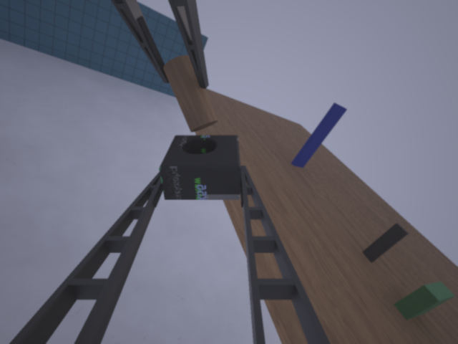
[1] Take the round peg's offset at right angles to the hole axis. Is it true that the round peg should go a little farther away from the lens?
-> No

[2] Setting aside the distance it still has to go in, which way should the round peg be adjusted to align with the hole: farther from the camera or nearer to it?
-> Nearer

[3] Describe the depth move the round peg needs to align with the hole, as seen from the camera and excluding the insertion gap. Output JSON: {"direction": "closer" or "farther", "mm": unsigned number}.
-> {"direction": "closer", "mm": 8.8}

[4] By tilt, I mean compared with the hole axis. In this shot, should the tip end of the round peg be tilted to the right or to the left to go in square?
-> It should be tilted to the left.

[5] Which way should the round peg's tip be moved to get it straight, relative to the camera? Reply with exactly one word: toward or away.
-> away

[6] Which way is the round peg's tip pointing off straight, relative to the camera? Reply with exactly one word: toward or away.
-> toward

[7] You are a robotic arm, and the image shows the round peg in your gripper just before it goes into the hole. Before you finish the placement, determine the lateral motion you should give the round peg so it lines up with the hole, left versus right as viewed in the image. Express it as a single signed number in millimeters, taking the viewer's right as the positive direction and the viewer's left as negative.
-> -4.5 mm

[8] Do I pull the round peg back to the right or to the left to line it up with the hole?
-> left
